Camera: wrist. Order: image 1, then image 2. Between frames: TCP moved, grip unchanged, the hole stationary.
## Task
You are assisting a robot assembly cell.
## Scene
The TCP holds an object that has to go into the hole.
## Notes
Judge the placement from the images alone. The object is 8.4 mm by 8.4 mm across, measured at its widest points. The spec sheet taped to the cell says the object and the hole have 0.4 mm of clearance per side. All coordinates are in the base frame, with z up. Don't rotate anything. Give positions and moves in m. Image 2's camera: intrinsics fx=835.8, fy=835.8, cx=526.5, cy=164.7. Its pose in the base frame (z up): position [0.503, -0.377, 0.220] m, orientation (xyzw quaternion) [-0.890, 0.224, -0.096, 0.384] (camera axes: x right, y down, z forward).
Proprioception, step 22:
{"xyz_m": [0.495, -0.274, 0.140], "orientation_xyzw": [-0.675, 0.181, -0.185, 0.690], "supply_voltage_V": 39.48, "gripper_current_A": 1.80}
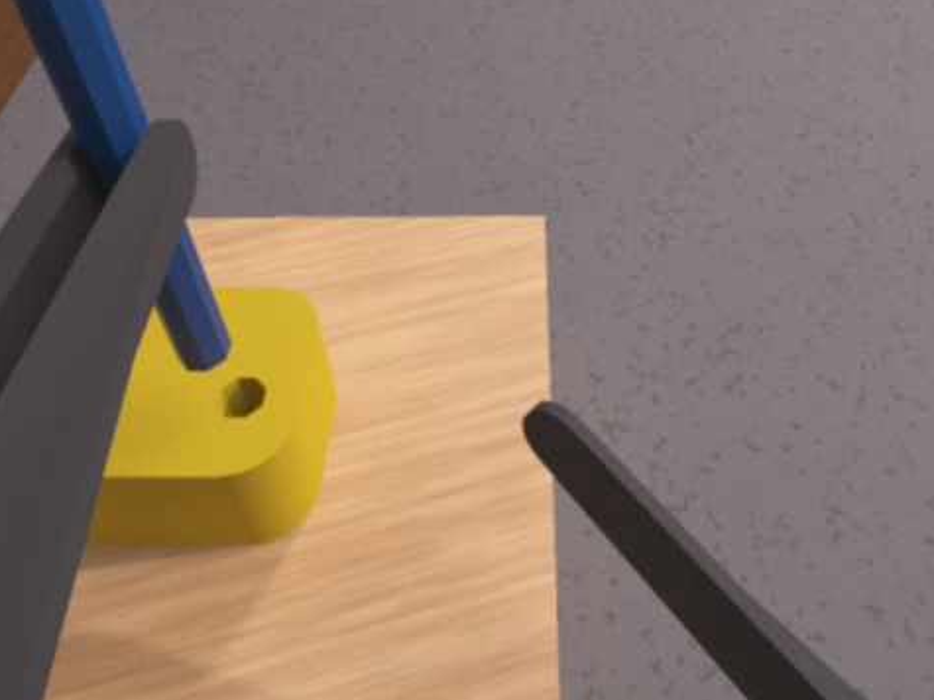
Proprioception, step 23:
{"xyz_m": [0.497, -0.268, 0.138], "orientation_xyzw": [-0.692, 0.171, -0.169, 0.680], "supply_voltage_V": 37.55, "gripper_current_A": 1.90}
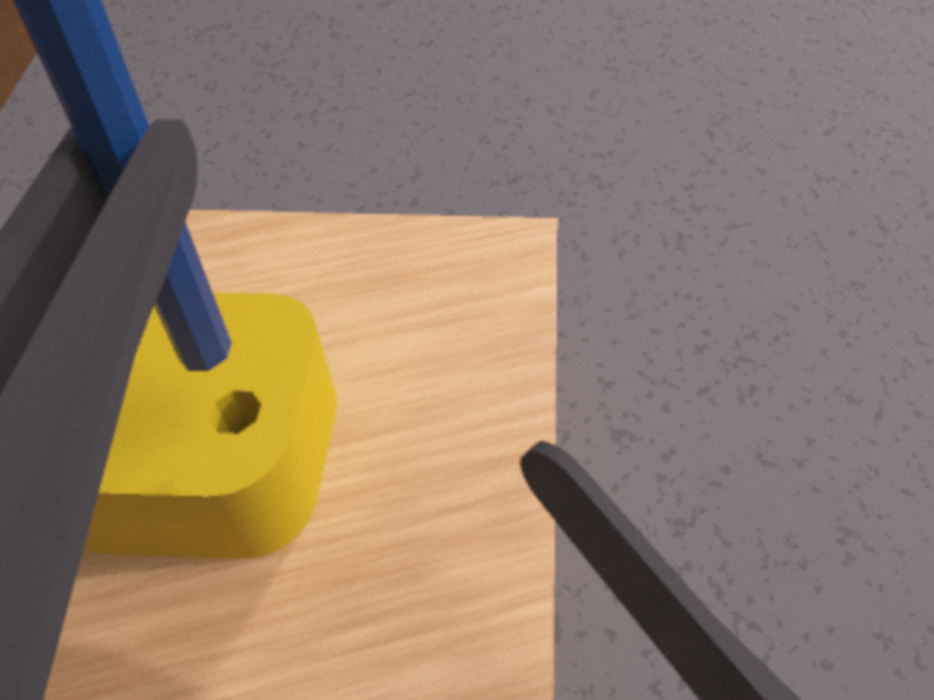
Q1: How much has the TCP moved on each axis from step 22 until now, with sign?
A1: [0.002, 0.006, -0.002]
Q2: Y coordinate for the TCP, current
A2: -0.268 m
